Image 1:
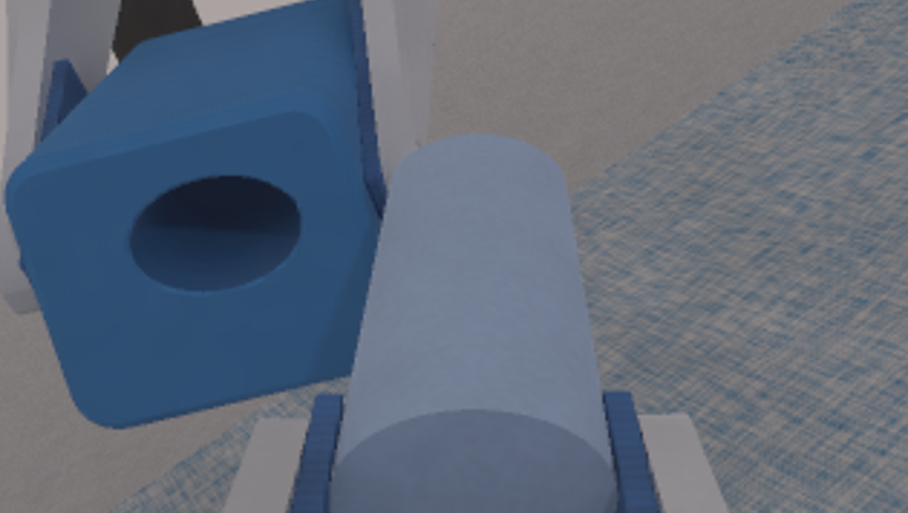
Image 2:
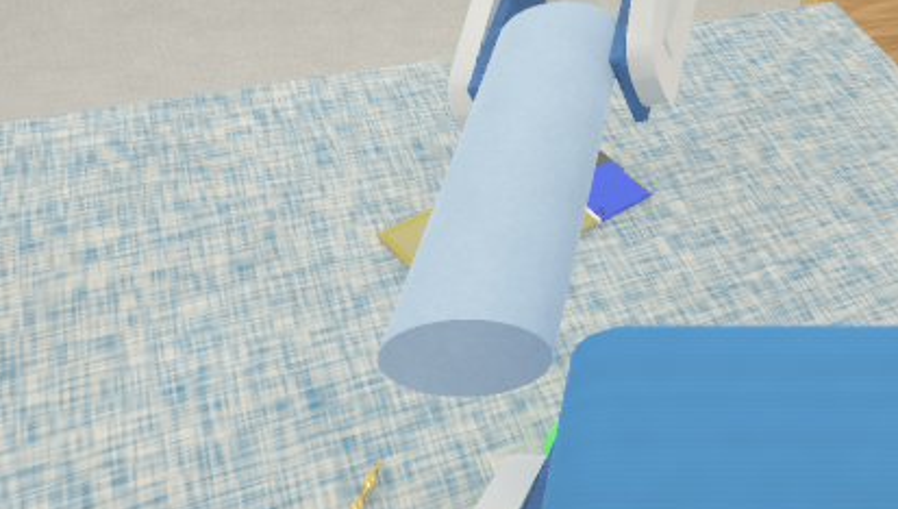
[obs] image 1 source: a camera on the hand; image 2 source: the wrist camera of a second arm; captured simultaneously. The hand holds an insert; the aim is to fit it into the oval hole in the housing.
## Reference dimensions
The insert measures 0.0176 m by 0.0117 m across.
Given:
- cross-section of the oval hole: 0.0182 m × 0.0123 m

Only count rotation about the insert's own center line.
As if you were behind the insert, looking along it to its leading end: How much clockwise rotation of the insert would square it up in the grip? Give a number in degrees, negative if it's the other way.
0.0
